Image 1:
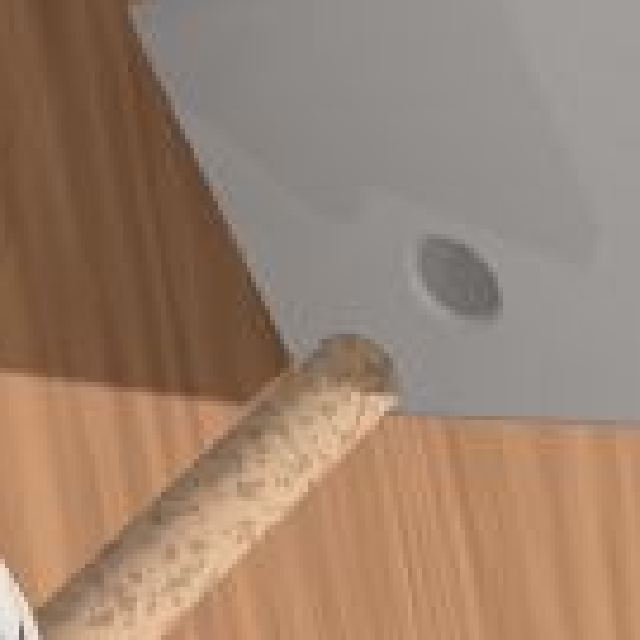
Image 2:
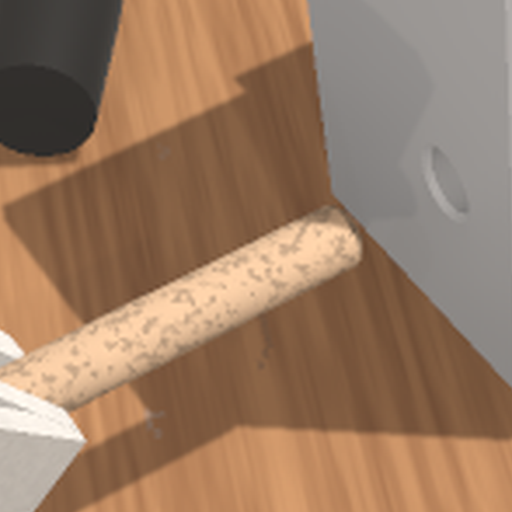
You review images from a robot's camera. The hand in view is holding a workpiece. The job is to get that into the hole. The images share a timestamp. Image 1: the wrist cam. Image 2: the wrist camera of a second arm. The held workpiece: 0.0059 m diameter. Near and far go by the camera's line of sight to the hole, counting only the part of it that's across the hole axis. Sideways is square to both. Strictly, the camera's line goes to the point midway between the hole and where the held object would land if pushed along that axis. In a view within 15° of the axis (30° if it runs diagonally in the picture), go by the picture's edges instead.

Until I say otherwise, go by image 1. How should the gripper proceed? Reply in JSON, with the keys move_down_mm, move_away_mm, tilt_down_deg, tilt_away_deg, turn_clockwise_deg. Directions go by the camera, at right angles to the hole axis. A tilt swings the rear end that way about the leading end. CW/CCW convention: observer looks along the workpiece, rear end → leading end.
{"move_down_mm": -0.1, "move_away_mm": 0.0, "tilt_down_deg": 0, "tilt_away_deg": 0, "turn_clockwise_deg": 0}
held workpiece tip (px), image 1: [368, 363]
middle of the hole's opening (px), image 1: [451, 283]
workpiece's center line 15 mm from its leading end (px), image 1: [225, 502]
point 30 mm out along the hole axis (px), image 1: [169, 553]
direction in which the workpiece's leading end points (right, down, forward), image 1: [0.69, -0.49, 0.53]
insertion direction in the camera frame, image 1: [0.69, -0.48, 0.53]
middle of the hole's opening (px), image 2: [444, 183]
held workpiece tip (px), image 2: [350, 230]
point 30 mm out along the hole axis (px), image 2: [148, 332]
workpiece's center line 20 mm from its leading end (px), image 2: [149, 332]
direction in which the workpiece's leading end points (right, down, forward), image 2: [0.84, -0.46, 0.30]
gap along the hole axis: 9.9 mm
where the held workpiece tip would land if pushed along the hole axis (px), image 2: [444, 183]
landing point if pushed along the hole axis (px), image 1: [452, 283]
